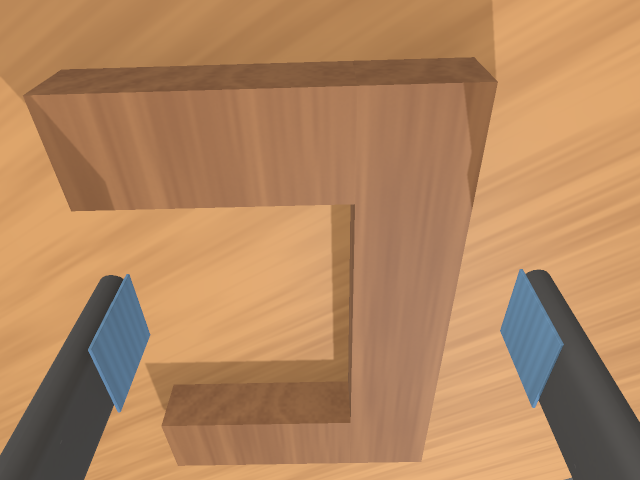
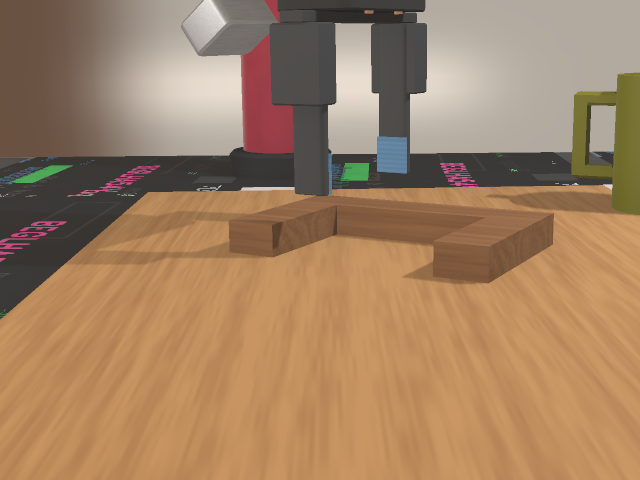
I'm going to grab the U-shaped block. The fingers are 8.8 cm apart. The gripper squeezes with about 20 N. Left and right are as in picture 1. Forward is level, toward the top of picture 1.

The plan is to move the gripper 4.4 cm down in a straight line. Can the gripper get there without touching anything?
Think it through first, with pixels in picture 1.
Path of the gripper's tip: (324, 303) to (323, 204)
Height above the table: 3.4 cm to -1.0 cm
After 3.4 cm, a finger hits the table at (479, 191).
Answer: No
